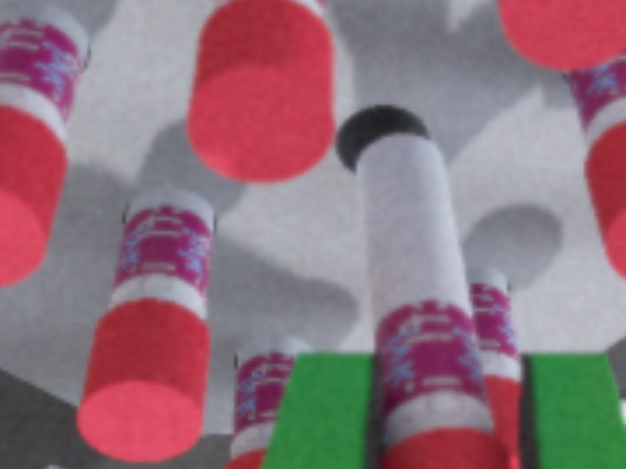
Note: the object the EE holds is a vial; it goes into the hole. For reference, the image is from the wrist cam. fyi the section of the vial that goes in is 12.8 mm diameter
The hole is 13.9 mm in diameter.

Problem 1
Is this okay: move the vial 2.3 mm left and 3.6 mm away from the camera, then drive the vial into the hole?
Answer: Not yet. That move goes the wrong way. Swing the vial's back end 2 deg left, pivoting on its tip. Shift the vial 2.3 mm left and 3.6 mm toward the camera. Then slide it straight in.

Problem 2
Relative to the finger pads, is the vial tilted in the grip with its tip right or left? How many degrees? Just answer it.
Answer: left, 7 deg

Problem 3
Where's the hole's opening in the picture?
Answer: (382, 143)

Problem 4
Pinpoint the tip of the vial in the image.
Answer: (399, 163)

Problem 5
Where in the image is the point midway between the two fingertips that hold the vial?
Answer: (451, 398)

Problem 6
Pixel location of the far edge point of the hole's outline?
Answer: (385, 180)

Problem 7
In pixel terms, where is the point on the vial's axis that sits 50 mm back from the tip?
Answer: (440, 441)

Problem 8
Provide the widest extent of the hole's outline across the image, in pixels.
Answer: 95 px

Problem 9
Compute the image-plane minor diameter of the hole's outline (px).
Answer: 75 px

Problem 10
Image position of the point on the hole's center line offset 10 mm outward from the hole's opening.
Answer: (385, 187)

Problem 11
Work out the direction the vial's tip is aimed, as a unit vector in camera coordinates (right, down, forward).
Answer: [-0.13, -0.63, 0.77]

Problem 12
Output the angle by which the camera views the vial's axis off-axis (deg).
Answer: 41 deg

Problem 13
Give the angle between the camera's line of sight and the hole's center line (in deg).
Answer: 38 deg

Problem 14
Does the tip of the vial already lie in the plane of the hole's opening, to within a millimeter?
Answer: yes

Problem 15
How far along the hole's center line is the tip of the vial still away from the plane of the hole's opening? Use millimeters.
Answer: 0.5 mm

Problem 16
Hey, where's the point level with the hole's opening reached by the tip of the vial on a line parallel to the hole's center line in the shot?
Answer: (399, 161)
